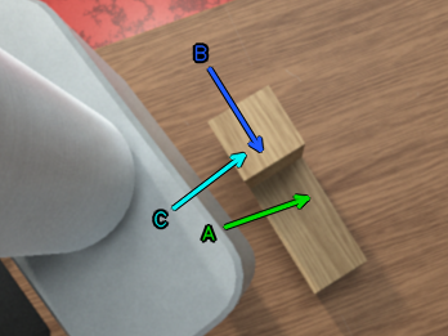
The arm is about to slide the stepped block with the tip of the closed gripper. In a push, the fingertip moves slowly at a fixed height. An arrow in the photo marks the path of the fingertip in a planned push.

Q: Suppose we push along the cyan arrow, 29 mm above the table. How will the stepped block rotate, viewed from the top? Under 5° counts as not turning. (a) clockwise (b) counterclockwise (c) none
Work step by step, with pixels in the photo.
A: The push goes from (174, 208) to (243, 155).
In the photo, it goes mostly right.
The center of mass is at (278, 176).
The push's line passes above the center of mass.
Pushing right, above the center of mass, turns it clockwise.
Answer: a
